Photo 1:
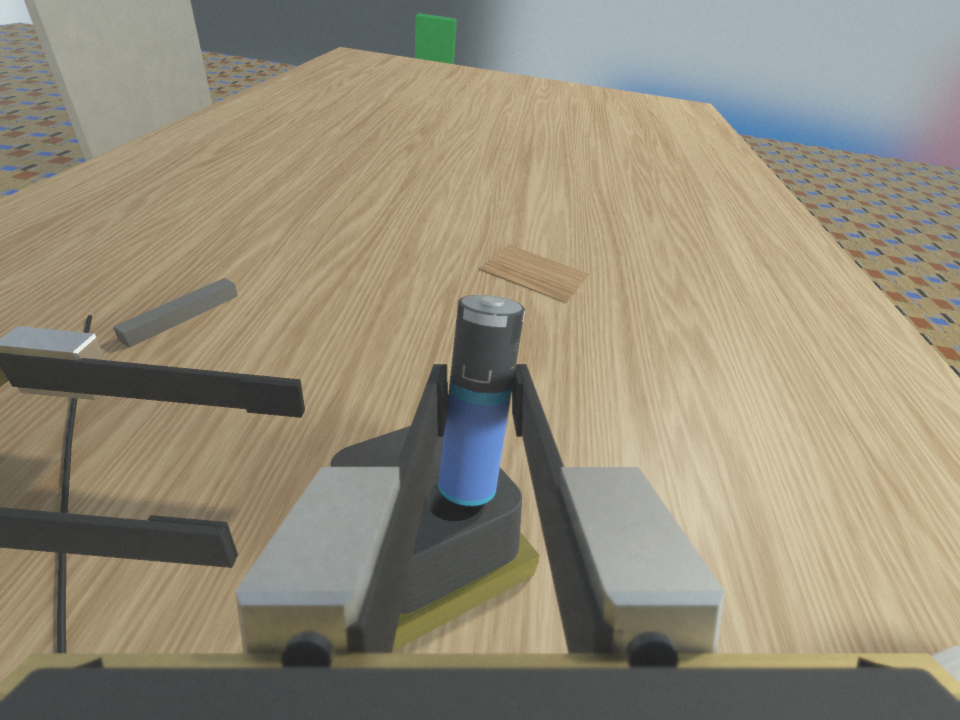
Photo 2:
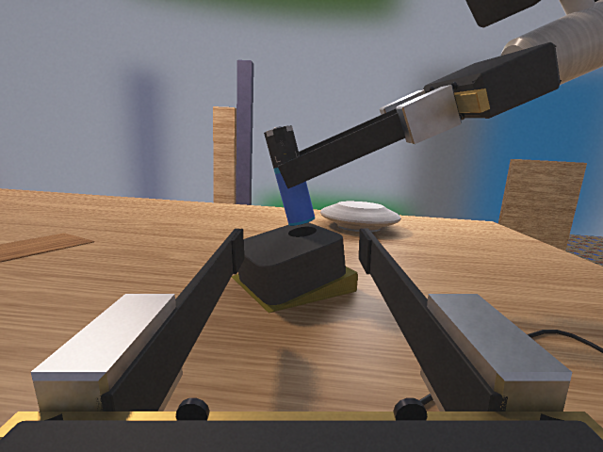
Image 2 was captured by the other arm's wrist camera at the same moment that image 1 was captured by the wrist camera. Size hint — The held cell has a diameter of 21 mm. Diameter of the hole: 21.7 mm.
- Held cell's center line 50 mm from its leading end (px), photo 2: [285, 156]
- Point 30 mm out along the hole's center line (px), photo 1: [453, 434]
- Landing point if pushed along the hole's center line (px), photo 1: [467, 500]

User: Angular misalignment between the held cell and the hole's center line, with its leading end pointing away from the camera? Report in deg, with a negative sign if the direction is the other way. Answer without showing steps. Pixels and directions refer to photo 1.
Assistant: -7

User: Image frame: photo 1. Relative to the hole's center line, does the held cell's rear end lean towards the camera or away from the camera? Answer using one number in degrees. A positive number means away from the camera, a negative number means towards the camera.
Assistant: 7
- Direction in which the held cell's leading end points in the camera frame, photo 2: [0.25, 0.95, 0.21]
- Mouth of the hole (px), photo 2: [302, 231]

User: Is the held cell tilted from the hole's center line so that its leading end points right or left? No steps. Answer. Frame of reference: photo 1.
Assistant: Left
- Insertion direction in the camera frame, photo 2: [0.12, 0.94, 0.33]
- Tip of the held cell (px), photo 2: [302, 221]
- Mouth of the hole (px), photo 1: [455, 498]

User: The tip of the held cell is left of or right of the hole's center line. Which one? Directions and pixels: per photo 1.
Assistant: Right
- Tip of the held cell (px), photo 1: [467, 487]
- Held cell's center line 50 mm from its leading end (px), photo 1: [483, 362]
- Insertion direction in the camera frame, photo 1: [0.00, 0.87, 0.50]
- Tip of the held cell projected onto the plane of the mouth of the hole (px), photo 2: [303, 229]
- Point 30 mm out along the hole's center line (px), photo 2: [297, 193]
